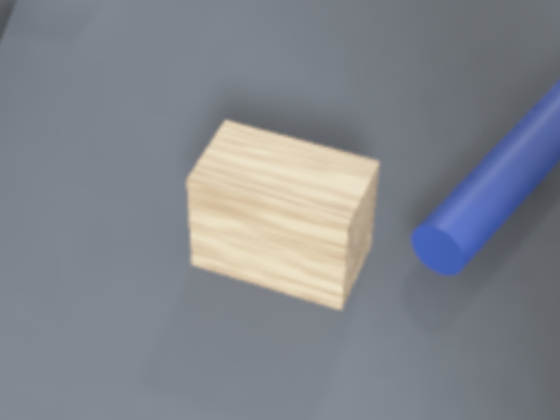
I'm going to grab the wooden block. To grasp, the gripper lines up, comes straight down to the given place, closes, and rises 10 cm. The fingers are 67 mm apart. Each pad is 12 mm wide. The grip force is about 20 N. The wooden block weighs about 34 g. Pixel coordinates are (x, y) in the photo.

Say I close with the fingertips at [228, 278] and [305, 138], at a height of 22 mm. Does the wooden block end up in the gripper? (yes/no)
yes
